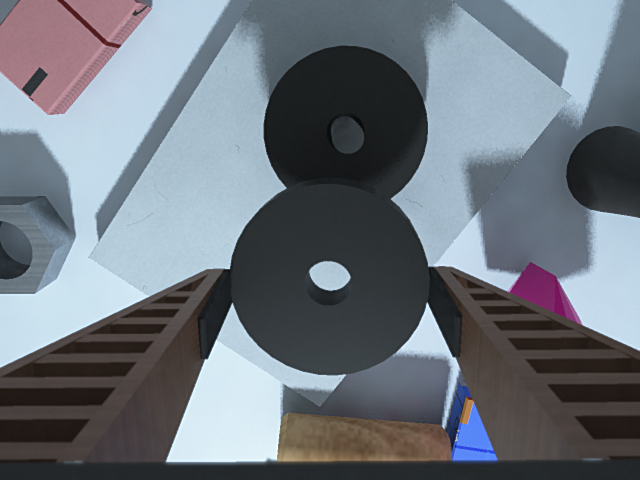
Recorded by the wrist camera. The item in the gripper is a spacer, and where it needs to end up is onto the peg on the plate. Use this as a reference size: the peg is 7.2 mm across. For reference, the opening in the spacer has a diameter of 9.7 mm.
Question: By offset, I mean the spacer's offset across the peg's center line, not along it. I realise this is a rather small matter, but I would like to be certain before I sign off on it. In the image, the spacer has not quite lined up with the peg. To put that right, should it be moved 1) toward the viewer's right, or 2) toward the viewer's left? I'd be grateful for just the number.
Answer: 1

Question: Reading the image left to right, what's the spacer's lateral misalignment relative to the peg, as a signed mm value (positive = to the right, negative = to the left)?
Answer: -3.8 mm

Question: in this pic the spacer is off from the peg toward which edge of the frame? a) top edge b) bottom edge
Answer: b

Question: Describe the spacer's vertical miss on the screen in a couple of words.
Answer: Too far down

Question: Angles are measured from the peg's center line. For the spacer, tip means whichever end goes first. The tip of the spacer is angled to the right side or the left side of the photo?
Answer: It is angled to the right side.

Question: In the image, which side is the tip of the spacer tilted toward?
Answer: Right
